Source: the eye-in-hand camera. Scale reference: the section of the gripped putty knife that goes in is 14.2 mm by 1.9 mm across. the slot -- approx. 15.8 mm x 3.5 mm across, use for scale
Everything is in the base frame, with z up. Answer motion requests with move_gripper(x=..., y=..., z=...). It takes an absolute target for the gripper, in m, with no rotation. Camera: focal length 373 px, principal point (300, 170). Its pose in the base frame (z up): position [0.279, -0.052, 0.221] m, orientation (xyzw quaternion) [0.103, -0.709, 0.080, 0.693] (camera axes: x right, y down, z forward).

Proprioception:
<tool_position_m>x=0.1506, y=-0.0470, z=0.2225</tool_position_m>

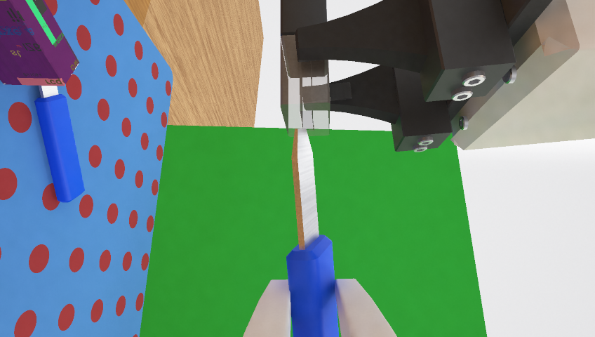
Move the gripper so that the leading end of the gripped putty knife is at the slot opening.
move_gripper(x=0.1464, y=-0.0511, z=0.2243)
